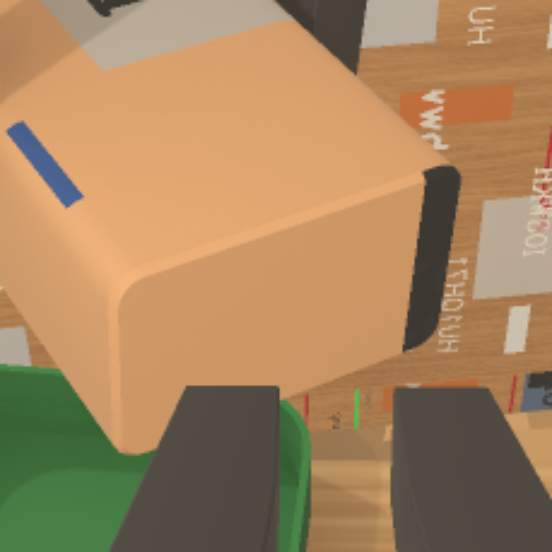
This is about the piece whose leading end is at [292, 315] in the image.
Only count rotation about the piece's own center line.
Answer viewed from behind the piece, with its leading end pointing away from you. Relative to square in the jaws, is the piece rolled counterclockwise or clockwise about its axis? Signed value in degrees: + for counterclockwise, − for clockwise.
-31

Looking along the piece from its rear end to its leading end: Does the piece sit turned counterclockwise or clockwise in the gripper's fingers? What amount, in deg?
clockwise, 31°

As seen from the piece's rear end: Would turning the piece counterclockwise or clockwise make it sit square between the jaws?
counterclockwise
